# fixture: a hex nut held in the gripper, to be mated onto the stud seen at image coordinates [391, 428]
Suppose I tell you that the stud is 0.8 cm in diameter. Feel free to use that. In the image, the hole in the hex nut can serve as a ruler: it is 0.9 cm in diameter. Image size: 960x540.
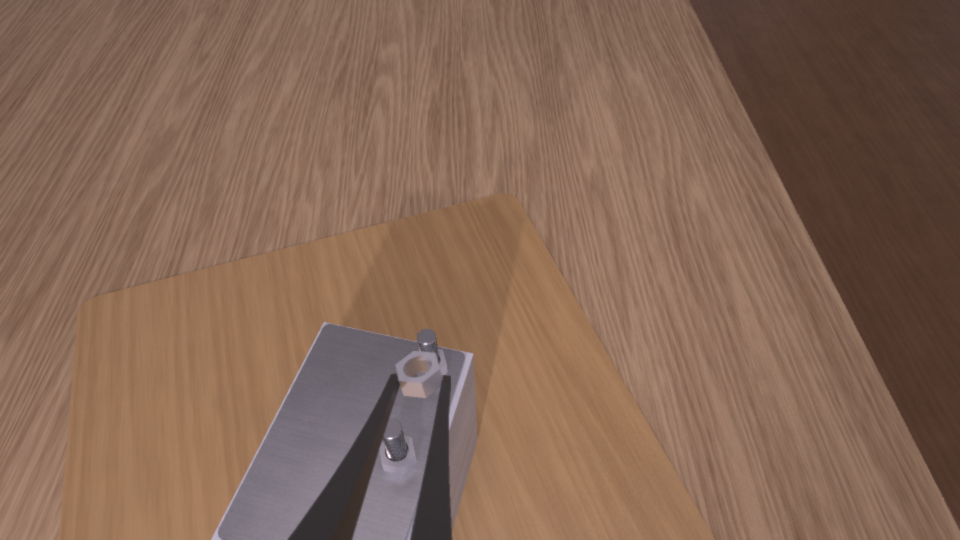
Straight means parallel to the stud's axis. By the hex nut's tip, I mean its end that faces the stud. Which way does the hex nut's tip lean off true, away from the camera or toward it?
Toward
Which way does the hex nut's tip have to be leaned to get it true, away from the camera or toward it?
Away
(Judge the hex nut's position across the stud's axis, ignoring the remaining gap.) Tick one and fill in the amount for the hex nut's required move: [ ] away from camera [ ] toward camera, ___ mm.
Away from camera, 6 mm
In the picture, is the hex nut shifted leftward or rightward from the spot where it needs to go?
It's shifted rightward.
